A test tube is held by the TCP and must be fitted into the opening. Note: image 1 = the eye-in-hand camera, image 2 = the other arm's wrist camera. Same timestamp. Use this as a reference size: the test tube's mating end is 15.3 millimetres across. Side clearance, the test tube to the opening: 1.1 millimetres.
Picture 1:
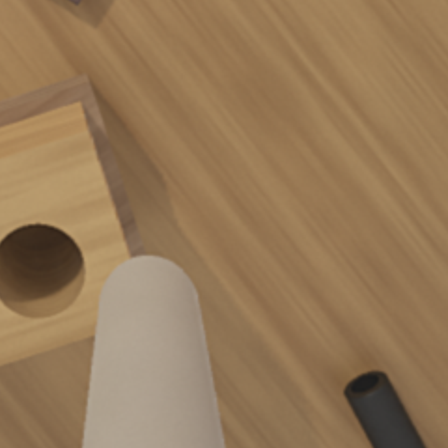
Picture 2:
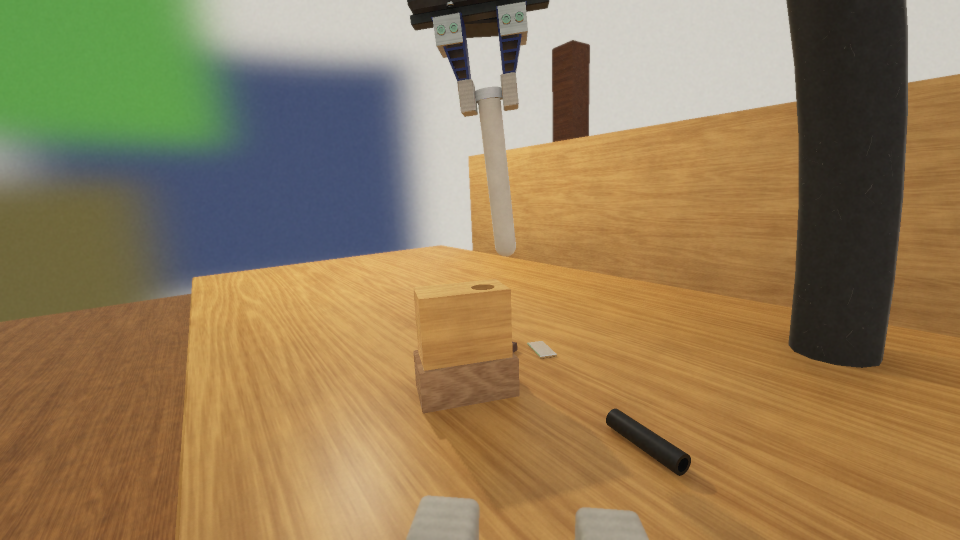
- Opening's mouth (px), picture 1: [37, 271]
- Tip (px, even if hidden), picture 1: [148, 291]
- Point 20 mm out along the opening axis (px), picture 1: [35, 303]
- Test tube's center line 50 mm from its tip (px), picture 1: [152, 431]
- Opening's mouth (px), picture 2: [482, 287]
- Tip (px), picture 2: [506, 256]
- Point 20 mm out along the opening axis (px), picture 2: [481, 260]
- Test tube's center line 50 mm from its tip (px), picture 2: [498, 186]
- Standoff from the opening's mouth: 22.0 mm
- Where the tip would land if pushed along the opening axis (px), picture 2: [507, 285]
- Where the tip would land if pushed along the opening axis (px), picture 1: [137, 256]
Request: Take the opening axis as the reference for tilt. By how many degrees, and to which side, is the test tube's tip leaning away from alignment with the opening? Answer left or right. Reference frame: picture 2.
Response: 5 degrees, right
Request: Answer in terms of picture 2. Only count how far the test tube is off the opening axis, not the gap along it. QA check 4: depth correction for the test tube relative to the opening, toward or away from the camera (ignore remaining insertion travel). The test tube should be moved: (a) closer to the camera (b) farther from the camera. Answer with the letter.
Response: a
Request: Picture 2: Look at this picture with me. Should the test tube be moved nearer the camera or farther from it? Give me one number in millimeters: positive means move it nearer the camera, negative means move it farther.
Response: +2.2 mm
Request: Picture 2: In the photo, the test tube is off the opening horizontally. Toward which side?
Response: The right side
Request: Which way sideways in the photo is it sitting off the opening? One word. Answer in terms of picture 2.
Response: right
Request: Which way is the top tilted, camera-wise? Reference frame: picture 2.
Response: Toward the camera.
